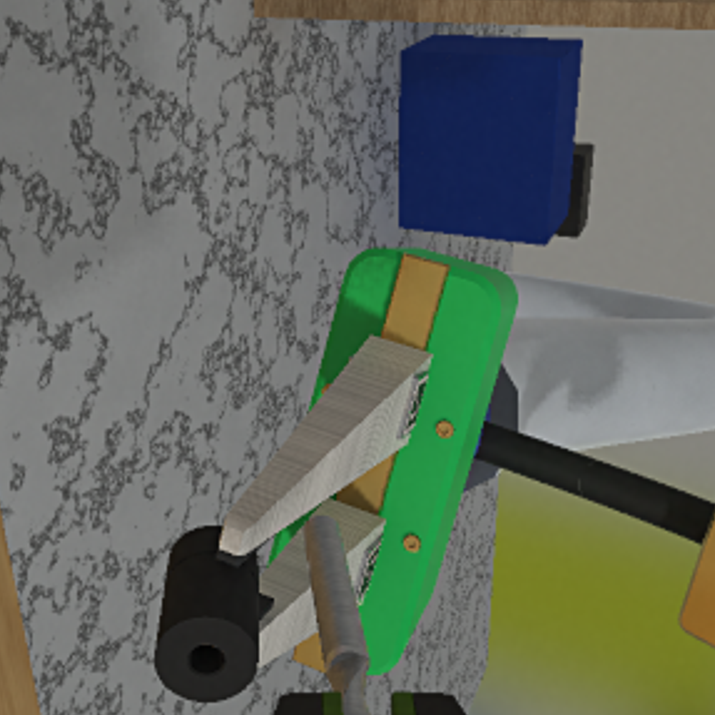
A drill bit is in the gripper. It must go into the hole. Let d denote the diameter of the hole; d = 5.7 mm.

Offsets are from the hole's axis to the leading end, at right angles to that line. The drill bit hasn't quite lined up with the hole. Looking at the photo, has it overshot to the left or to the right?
It has overshot to the right.
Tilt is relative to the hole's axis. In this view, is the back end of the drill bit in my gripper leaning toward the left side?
No
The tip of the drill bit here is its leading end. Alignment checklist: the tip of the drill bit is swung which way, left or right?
left
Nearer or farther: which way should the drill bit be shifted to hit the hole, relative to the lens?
Farther
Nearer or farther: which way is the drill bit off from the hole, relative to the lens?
Nearer
